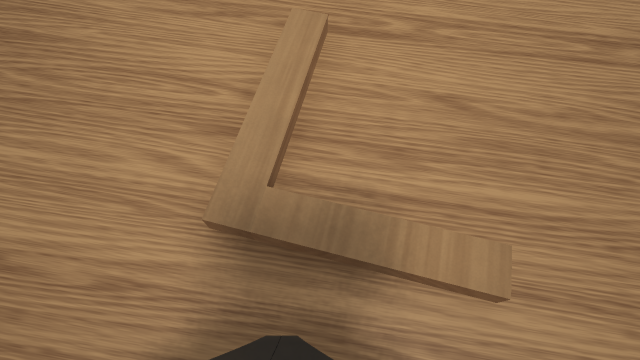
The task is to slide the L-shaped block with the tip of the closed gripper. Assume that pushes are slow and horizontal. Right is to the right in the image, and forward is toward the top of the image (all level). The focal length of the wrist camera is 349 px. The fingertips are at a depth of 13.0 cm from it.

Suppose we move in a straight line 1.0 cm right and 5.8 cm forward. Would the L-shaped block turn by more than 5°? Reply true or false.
false

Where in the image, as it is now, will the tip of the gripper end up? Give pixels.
(310, 198)
